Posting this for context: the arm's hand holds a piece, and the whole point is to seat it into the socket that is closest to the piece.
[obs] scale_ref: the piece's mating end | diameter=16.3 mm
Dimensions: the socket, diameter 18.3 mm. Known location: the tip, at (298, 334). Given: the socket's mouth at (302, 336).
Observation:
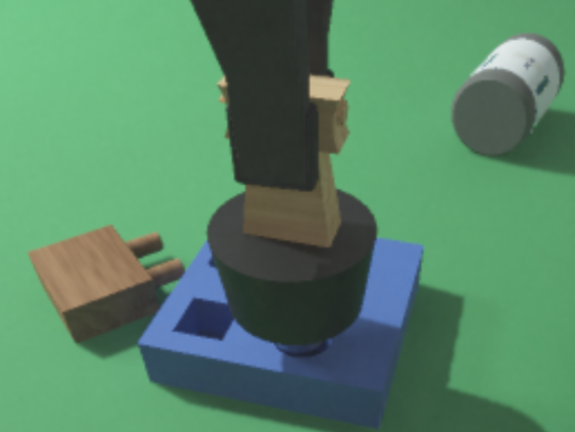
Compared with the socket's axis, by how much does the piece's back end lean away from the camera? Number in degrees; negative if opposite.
0
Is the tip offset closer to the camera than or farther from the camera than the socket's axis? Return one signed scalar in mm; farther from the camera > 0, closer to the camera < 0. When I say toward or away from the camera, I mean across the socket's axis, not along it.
-1
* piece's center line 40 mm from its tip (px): (292, 221)
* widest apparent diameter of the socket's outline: 60 px
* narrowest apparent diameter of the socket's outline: 42 px
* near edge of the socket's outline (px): (304, 357)
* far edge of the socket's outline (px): (301, 316)
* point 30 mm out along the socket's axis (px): (298, 256)
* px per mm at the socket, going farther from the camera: 2.3
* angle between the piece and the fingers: 0°
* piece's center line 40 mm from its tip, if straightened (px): (292, 221)
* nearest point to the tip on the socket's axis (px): (302, 331)
